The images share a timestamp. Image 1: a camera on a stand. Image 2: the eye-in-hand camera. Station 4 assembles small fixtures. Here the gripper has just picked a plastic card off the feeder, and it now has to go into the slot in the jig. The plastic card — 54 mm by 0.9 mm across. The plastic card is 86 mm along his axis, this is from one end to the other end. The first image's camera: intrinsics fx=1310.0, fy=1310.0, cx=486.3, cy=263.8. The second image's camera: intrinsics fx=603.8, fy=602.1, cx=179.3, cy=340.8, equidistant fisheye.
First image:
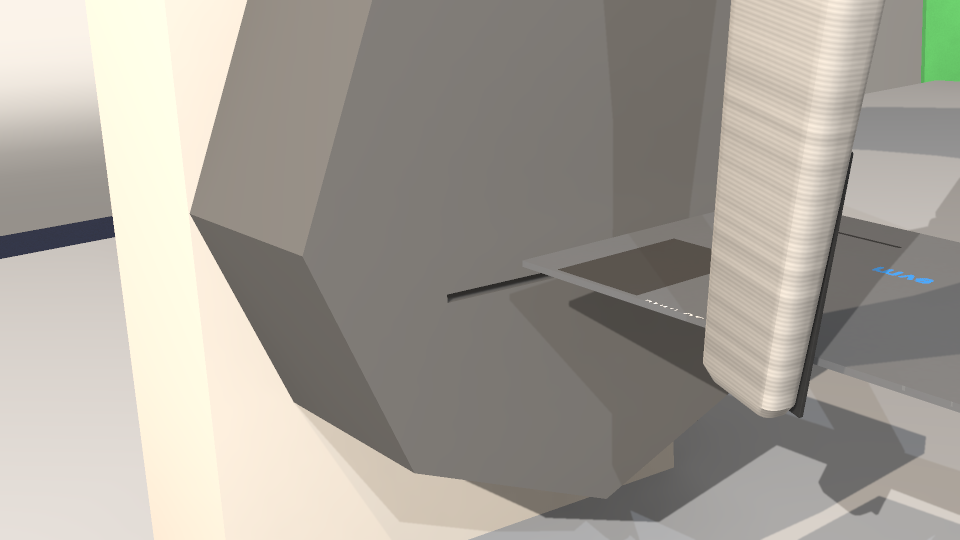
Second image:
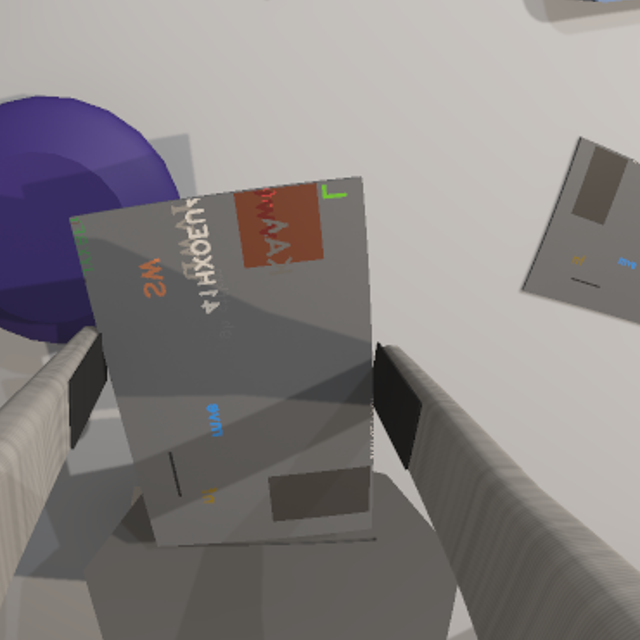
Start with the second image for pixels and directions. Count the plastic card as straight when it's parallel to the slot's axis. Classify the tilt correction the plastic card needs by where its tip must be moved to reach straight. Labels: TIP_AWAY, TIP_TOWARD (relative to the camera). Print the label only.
TIP_AWAY

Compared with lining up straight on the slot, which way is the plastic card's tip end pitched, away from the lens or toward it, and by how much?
Toward the lens, 4°

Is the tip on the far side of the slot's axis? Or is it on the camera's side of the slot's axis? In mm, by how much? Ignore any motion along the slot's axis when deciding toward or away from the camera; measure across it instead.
6.8 mm to the camera's side

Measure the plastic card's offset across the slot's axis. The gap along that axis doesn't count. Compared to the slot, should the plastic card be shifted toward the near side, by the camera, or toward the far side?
Toward the far side, 6.8 mm.

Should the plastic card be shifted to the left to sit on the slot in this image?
No

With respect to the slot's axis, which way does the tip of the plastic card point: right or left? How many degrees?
7 degrees right

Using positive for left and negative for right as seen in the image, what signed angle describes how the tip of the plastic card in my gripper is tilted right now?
-7°

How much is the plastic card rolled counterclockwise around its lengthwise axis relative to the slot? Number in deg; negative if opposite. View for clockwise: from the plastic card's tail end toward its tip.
-1
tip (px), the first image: (654, 229)
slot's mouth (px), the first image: (594, 264)
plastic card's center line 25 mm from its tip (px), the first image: (790, 266)
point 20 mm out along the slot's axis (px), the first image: (681, 288)
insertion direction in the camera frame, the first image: [-0.56, -0.17, 0.81]
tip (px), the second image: (263, 539)
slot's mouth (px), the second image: (277, 543)
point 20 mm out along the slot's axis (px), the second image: (280, 492)
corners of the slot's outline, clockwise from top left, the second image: (180, 542), (372, 537), (373, 541), (179, 545)
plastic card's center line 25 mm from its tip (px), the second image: (253, 463)
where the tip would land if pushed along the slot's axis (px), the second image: (262, 562)
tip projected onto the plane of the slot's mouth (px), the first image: (612, 219)

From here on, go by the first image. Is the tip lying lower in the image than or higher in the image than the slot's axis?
higher

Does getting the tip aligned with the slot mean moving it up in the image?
no
